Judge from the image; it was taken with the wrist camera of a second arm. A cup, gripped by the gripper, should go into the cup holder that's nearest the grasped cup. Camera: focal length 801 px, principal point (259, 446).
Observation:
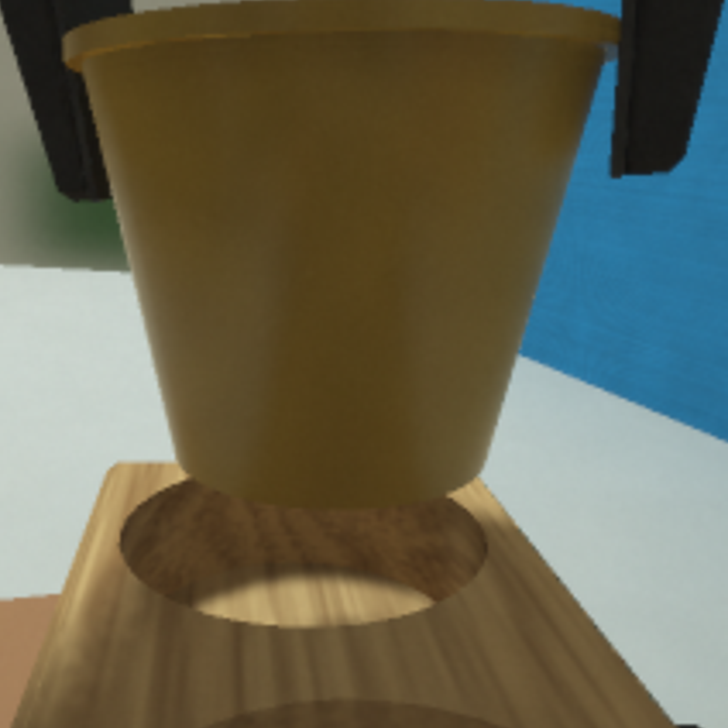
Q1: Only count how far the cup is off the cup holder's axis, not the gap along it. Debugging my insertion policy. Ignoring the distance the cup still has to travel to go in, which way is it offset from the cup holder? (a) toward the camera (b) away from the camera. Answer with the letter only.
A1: a
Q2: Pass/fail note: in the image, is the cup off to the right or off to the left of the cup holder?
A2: Off to the right
